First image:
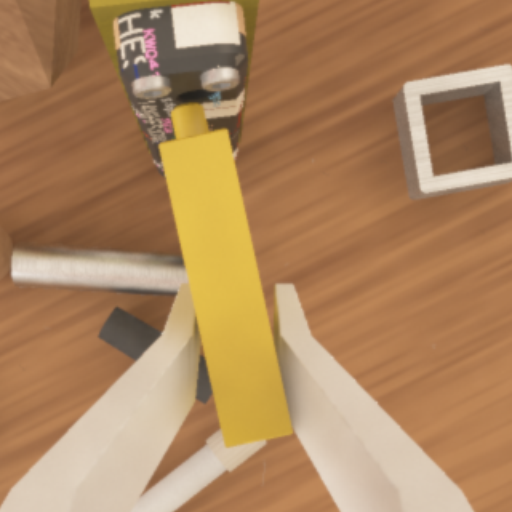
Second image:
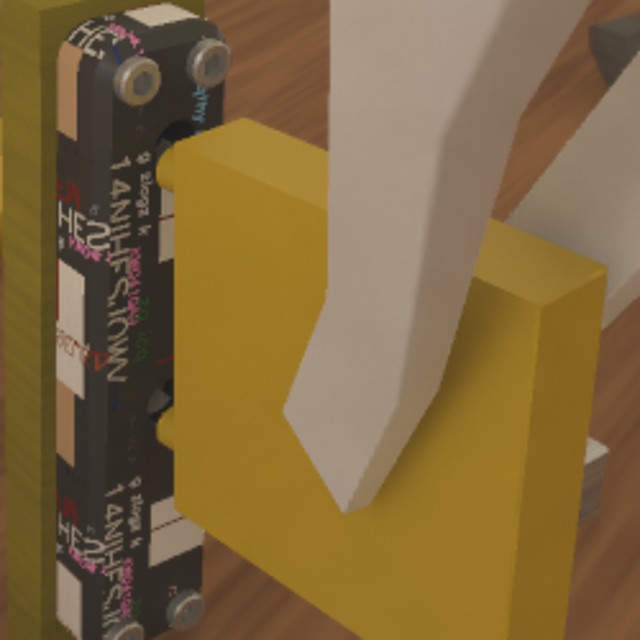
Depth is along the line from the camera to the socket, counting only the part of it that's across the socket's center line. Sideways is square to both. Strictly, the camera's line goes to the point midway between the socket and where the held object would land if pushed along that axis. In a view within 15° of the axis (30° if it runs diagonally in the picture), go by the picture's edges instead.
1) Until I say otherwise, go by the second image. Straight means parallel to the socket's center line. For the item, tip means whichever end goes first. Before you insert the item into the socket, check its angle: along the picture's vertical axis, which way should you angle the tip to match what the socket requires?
Up
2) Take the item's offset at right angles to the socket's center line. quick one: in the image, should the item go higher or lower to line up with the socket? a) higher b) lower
a
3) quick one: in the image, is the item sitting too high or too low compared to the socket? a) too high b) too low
b
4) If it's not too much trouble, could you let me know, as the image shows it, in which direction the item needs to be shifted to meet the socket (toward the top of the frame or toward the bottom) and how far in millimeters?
Toward the top of the frame, 2.7 mm
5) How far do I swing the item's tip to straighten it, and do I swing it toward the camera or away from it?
3°, away from the camera
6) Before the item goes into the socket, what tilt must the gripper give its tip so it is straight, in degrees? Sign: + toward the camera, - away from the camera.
-3°
